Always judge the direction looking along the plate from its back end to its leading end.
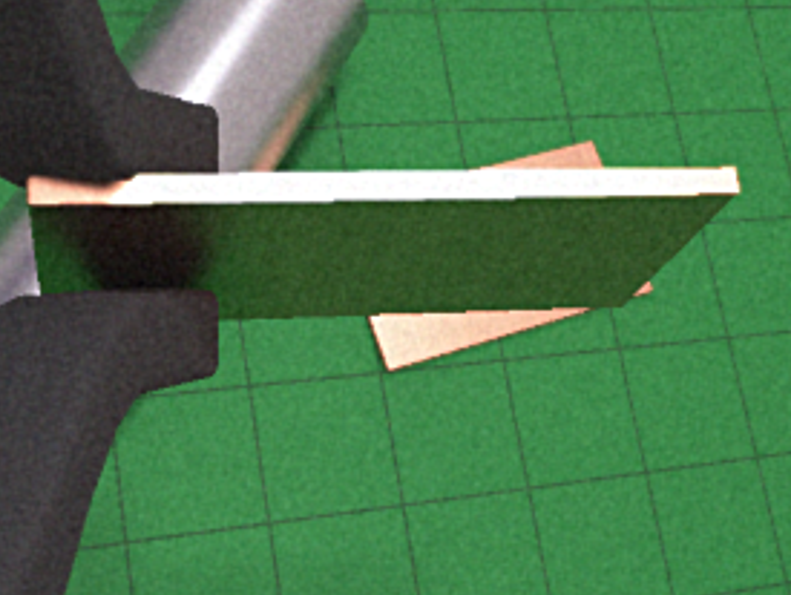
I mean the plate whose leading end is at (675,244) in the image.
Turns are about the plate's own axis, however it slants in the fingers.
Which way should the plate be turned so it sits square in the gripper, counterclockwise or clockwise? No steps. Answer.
Clockwise
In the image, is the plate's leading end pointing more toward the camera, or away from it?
Away
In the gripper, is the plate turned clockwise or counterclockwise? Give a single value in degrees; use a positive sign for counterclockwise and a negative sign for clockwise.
20
